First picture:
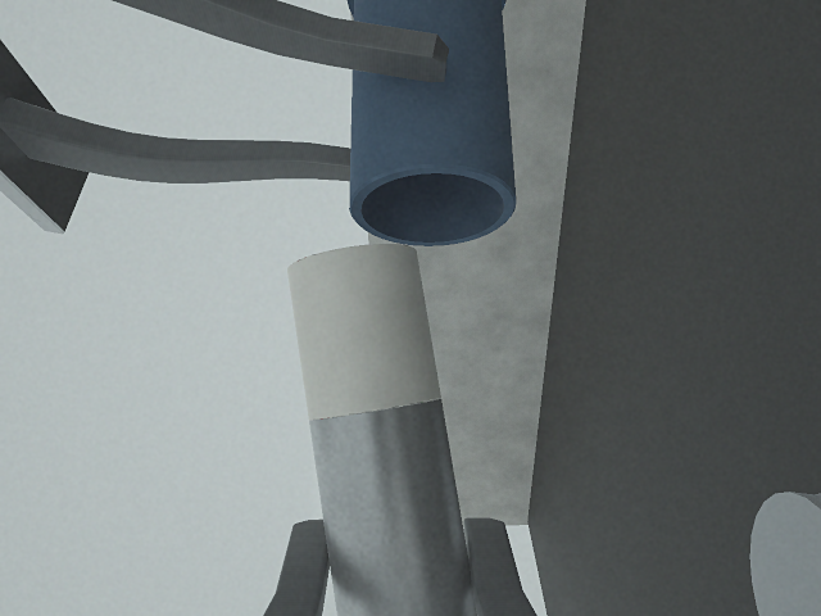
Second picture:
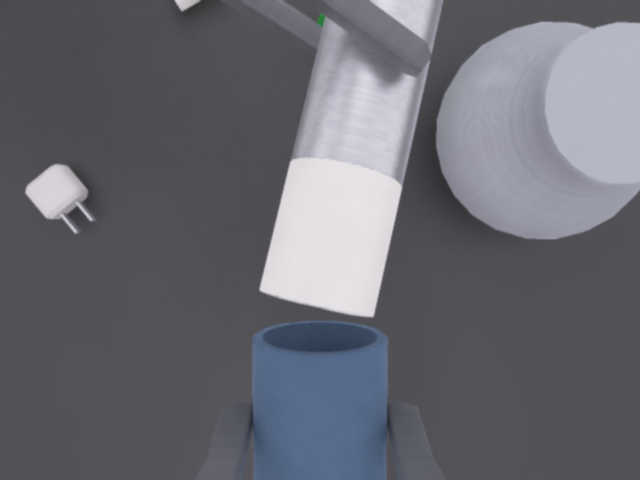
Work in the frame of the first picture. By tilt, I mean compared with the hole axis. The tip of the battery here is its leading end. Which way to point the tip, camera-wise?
Away from the camera.

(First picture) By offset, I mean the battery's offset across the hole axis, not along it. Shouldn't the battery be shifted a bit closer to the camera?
No

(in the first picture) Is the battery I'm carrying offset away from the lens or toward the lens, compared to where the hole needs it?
It's offset toward the lens.

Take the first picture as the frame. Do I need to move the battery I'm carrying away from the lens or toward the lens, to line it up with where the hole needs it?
I need to move it away from the lens.

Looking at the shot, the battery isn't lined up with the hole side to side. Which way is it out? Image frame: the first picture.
Left

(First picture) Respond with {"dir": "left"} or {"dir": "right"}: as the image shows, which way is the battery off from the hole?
{"dir": "left"}

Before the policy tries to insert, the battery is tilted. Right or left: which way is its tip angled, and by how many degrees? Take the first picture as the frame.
Left, 9 degrees

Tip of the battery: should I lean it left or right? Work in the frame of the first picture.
Right.

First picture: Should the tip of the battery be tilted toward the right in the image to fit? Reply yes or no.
yes
